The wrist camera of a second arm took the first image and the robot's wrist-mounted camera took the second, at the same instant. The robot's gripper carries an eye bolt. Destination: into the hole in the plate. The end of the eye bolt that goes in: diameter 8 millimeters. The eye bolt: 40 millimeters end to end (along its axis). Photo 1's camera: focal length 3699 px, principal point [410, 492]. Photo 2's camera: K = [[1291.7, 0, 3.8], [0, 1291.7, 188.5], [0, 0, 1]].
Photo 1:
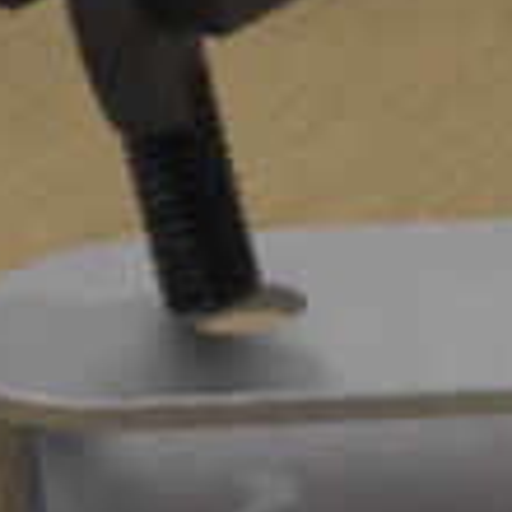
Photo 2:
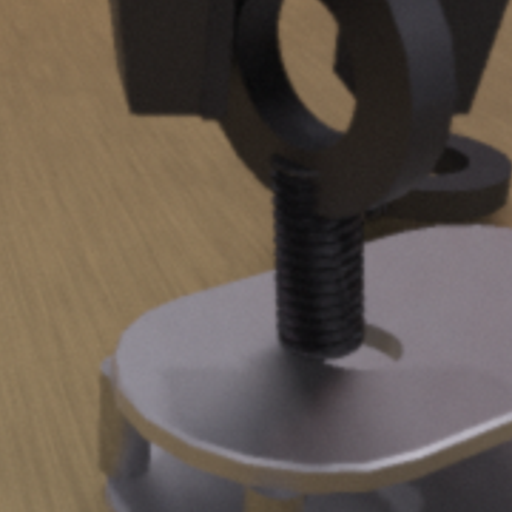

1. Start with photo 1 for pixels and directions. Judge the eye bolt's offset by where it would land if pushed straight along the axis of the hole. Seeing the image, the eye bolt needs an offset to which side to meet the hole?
The right

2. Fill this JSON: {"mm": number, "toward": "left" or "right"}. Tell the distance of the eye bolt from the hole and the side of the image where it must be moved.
{"mm": 2.4, "toward": "right"}

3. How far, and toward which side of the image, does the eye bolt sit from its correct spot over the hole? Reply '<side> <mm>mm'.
left 2.4mm

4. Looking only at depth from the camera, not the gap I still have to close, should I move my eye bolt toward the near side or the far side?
Toward the near side.

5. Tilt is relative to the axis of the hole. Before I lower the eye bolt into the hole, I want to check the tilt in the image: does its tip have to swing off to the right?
No

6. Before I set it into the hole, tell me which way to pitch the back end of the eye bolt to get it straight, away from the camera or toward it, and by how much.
Toward the camera by 2°
